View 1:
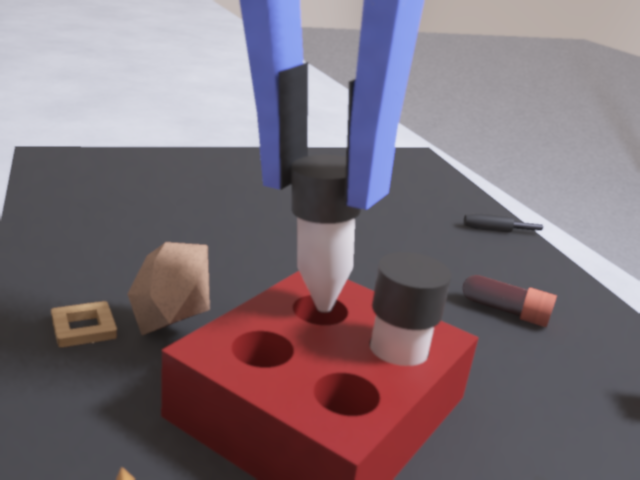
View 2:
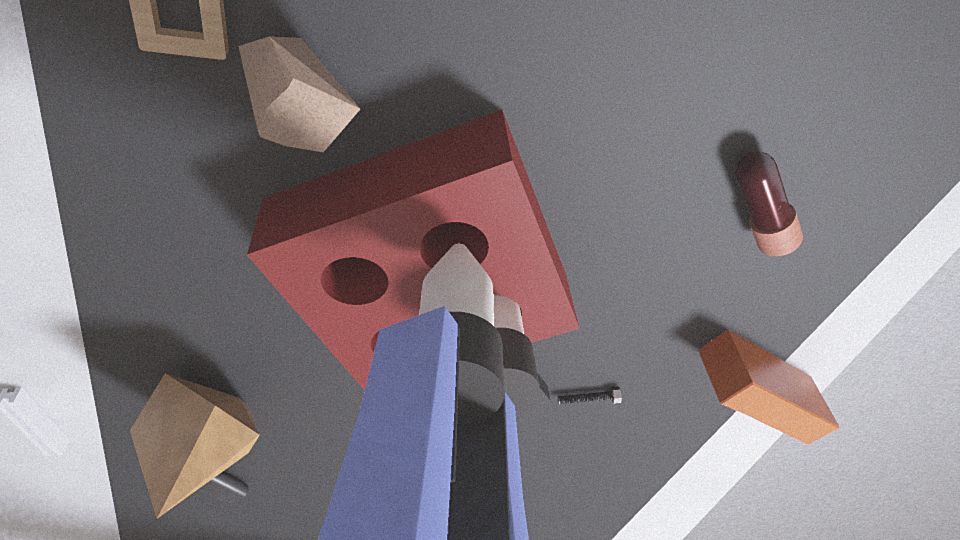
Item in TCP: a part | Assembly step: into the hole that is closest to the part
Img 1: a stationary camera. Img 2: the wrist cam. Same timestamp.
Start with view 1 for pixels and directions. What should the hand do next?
Tilt the part's rear end 6 degrees right, pivoting on its tip. Move the part 1.2 mm left and 0.6 mm towards the camera. Then push it straight in.
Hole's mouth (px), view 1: [320, 309]
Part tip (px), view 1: [324, 308]
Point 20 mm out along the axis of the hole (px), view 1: [327, 259]
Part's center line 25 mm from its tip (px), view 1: [325, 243]
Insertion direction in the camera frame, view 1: [-0.11, 0.89, 0.45]
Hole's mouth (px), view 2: [454, 248]
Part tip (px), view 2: [459, 250]
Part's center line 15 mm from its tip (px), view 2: [457, 284]
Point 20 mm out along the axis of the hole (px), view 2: [457, 299]
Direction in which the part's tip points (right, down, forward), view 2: [0.00, -0.64, 0.77]
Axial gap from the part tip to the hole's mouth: 0.4 mm
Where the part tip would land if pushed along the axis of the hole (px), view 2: [459, 249]
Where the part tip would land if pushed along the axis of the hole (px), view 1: [324, 309]

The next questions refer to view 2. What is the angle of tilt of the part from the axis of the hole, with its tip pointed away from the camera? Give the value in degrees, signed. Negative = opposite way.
4

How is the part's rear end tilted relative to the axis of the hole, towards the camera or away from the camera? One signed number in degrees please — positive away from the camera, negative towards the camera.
-4

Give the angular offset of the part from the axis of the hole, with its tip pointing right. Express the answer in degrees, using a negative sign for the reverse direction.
4

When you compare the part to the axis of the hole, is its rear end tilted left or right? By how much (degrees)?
4 degrees left
